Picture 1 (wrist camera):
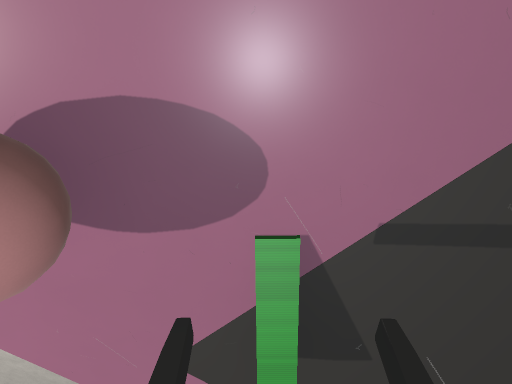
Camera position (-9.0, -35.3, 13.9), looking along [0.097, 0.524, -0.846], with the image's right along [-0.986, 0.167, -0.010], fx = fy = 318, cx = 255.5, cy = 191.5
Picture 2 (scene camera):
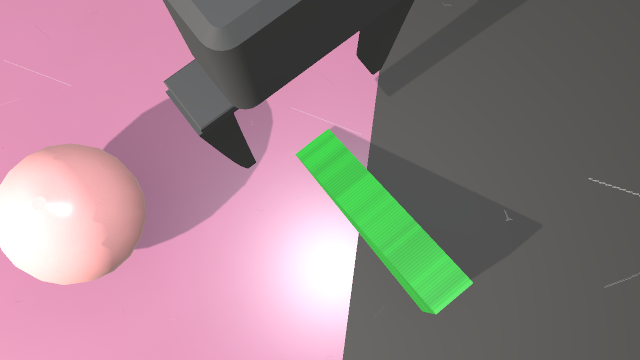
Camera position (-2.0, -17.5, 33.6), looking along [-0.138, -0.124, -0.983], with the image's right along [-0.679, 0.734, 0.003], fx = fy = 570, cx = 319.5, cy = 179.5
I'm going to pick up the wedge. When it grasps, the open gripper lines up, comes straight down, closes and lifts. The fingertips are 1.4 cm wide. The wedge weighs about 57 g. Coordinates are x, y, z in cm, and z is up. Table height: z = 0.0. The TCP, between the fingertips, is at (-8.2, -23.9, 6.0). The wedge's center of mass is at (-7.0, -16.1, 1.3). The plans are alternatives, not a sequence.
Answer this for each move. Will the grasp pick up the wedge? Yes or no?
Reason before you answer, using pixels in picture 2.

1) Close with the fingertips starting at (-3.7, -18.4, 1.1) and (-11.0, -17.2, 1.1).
Open fingertips: (326, 254) and (427, 175)
Their height above the table: 1.1 cm
Way in: clear.
The fingers overlap it by 1.3 cm from their tips.
Width at the pads: 2.4 cm
Once gripped, the pads press on it head-on.
Weight: about 57 g
Center of mass: (395, 238), 1.7 cm horizontally from the middle of where it's gripped
The pads can hold that.
Answer: Yes

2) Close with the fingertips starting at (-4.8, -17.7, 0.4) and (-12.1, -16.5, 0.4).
Open fingertips: (348, 248) and (445, 171)
Their height above the table: 0.4 cm
Way in: clear.
The fingers overlap it by 2.1 cm from their tips.
Width at the pads: 2.6 cm
Once gripped, the pads press on it about 5° from head-on.
Weight: about 57 g
Center of mass: (395, 238), 1.2 cm horizontally from the middle of where it's gripped
The pads can hold that.
Answer: Yes

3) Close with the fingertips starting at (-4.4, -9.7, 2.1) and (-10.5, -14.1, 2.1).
Open fingertips: (455, 353) and (466, 216)
Their height above the table: 2.1 cm
Way in: clear.
The fingers overlap it by 1.8 cm from their tips.
They meet a corner or a slope.
That's too steep for friction to hold.
Answer: No

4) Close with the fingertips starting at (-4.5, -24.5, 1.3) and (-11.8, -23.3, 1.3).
Open fingertips: (258, 171) and (358, 96)
Their height above the table: 1.3 cm
Way in: clear.
Between the pads: nothing. They close 0.9 cm short of it.
Answer: No

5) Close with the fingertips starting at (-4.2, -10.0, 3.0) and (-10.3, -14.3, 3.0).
Open fingertips: (453, 354) and (464, 213)
Their height above the table: 3.0 cm
Way in: clear.
The fingers overlap it by 0.9 cm from their tips.
They meet a corner or a slope.
That's too steep for friction to hold.
Answer: No
